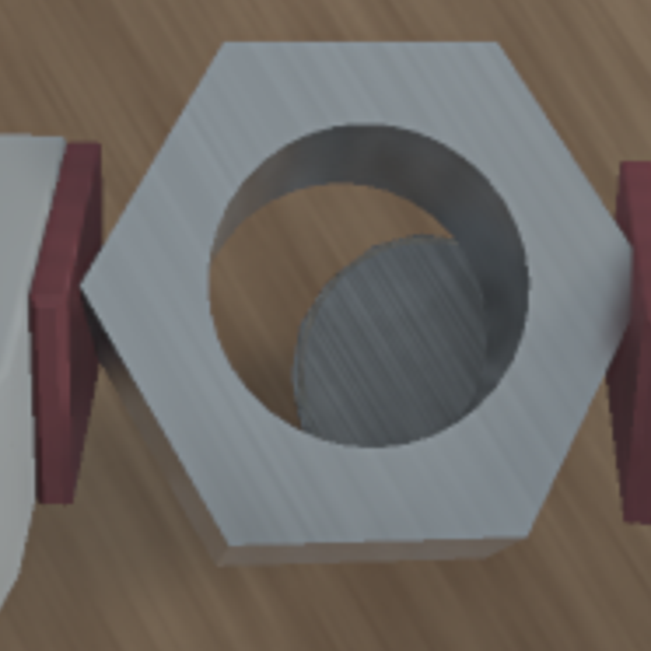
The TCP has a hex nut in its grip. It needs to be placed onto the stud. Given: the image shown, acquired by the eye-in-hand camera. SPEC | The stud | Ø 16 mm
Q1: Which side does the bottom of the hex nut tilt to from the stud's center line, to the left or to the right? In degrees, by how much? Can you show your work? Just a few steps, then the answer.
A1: Bottom at x=343, y=327
10 mm back along its center line: x=362, y=294
If it were straight, that would be at x=343, y=306
The difference has a component of 19.3 px to the right
At about 18.88 px/mm, that's 19.3 / 18.88 = 1.0 mm
Its tail end leans asin(1.0 / 10) = 6° that way, so its bottom points to the left
Final answer: 6 degrees left

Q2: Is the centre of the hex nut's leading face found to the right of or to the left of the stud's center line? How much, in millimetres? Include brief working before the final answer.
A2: Bottom at x=343, y=327, stud at x=430, y=368
Gap along the axis ≈ 1.7 mm
Pushed straight on, it lands at x=343, y=330
Its miss has a component of 86.7 px to the left
Scale that way ≈ 17.32 px/mm
Offset = 86.7 / 17.32 = 5.0 mm
Final answer: 5.0 mm left

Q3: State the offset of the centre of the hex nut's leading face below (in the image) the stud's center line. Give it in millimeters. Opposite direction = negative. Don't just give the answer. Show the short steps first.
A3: Bottom at x=343, y=327, stud at x=430, y=368
Gap along the axis ≈ 1.7 mm
Pushed straight on, it lands at x=343, y=330
Its miss has a component of 38.0 px toward the top of the picture
Scale that way ≈ 17.69 px/mm
Offset = 38.0 / 17.69 = 2.1 mm
Final answer: -2.1

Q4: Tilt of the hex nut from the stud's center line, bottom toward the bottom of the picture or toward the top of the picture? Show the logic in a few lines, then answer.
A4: Bottom at x=343, y=327
10 mm back along its center line: x=362, y=294
If it were straight, that would be at x=343, y=306
The difference has a component of 12.2 px toward the top of the picture
At about 19.14 px/mm, that's 12.2 / 19.14 = 0.6 mm
Its tail end leans asin(0.6 / 10) = 3° that way, so its bottom points toward the bottom of the picture
Final answer: down

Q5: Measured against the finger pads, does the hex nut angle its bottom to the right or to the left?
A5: left
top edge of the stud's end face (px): x=429, y=242
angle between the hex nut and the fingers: 48 degrees
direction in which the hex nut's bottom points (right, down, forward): [-0.12, 0.38, 0.92]
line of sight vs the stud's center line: 6 degrees
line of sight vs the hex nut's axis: 11 degrees
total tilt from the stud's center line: 7 degrees
